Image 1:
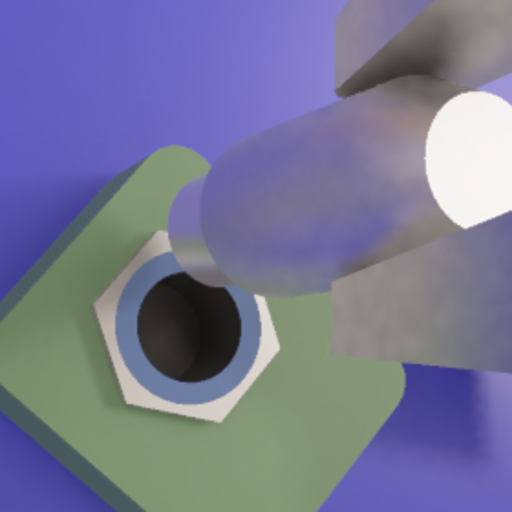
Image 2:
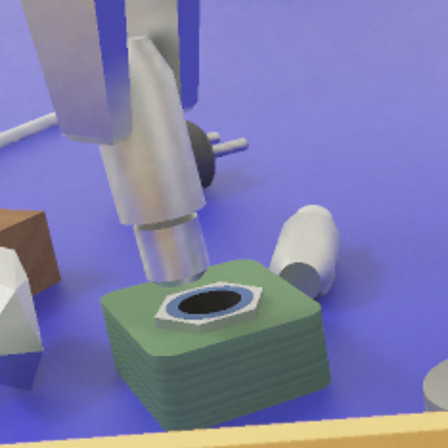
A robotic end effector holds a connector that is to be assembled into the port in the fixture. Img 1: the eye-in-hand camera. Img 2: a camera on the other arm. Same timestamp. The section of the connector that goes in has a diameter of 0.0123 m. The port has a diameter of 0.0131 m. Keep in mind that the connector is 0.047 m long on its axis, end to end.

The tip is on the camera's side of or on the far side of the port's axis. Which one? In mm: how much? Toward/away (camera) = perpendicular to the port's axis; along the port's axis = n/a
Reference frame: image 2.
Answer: Camera's side, 9 mm

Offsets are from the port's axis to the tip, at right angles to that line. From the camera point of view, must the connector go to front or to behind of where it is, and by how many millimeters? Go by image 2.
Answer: To behind, 9 mm

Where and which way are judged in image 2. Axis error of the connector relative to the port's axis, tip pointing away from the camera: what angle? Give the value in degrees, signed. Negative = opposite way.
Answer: -4

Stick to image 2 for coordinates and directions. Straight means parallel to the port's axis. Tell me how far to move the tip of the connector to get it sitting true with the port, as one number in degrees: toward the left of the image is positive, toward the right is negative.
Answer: 3°
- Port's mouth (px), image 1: (190, 327)
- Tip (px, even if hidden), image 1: (211, 232)
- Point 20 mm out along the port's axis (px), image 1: (257, 314)
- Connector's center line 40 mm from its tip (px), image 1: (430, 176)
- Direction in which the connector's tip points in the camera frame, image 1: [-0.47, -0.02, 0.88]
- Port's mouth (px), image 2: (210, 302)
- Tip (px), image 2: (180, 279)
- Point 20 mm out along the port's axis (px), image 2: (193, 211)
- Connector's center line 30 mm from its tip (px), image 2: (141, 130)
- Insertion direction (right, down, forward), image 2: [0.07, 0.92, 0.39]
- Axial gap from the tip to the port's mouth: 9 mm
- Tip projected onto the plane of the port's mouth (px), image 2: (188, 321)
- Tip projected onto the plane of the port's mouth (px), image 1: (184, 242)
